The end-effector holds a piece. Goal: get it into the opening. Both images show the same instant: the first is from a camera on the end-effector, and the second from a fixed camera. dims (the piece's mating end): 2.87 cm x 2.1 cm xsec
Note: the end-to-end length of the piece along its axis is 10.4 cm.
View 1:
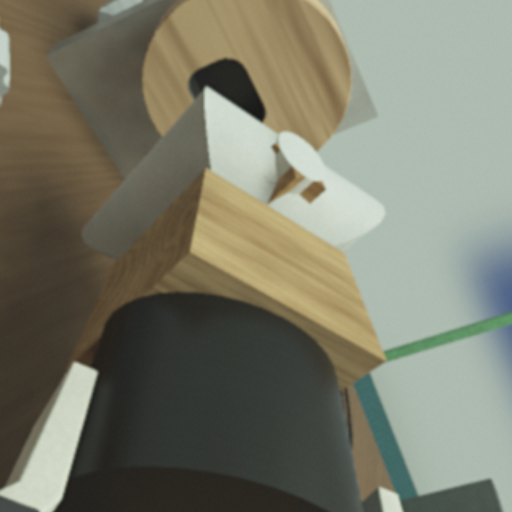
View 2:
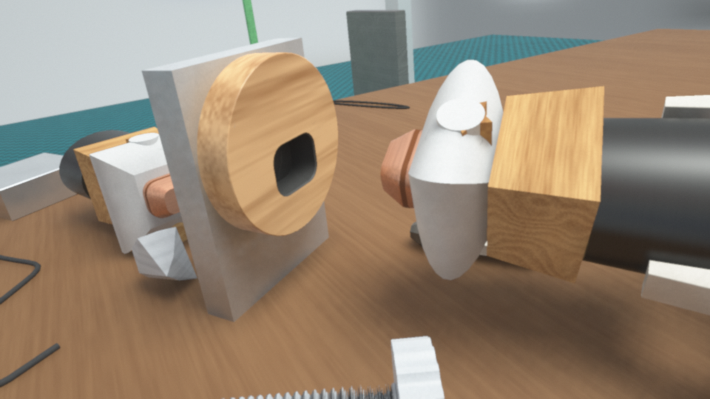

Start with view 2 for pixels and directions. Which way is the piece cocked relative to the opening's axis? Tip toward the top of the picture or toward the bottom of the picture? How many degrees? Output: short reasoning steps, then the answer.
Tip at (388, 165)
50 mm back along its center line: (524, 180)
If it were straight, that would be at (522, 178)
The difference has a component of 1.1 px toward the bottom of the picture
At about 2.9 px/mm, that's 1.1 / 2.9 = 0.4 mm
Its back end leans asin(0.4 / 50) = 0° that way
So: 0 deg
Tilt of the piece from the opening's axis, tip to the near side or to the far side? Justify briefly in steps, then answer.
Tip at (388, 165)
50 mm back along its center line: (524, 180)
If it were straight, that would be at (522, 178)
The difference has a component of 3.5 px to the far side
At about 0.5 px/mm, that's 3.5 / 0.5 = 7.0 mm
Its back end leans asin(7.0 / 50) = 8° that way, so its tip points to the near side
So: Near side
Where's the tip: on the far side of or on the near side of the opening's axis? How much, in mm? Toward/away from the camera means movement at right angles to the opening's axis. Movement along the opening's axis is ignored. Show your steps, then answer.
View 2: tip at (388, 165), opening at (296, 163)
View 1: tip at (232, 159), opening at (227, 99)
Let g be the gap along the axis, d the offset away from view 2's camera, and s the offset downward in view 2
s ≈ -3.0 mm
In view 2 it looks 35.3 mm out along the axis: 0.81 g + 0.58 d + 0.01 s = 35.3
In view 1 it looks 17.9 mm out along the axis: 0.4 g + 0.91 d + 0.12 s = 17.9
Solving: g = 42.7 mm, d = 1.3 mm
So: 1.3 mm to the far side
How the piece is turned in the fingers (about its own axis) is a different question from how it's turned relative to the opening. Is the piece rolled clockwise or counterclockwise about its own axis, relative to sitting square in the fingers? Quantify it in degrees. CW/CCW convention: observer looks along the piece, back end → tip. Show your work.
Across its tip, its midline runs from (381, 184) to (395, 148)
Square in the fingers, that would run from (382, 186) to (394, 146)
So it's rolled about 9° clockwise
So: 9 deg clockwise
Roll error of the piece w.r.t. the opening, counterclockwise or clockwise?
Counterclockwise
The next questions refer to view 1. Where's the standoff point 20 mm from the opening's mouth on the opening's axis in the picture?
(225, 123)
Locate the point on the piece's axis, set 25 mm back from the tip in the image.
(229, 215)
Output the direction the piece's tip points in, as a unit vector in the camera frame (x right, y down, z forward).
[0.04, -0.56, 0.82]
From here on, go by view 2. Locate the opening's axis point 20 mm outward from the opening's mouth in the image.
(336, 168)
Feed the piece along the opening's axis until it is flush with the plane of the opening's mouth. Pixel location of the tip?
(299, 157)
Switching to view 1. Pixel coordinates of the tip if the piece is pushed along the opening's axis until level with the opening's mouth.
(235, 102)
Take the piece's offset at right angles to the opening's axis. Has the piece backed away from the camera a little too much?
Yes
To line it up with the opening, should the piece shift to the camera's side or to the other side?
the camera's side
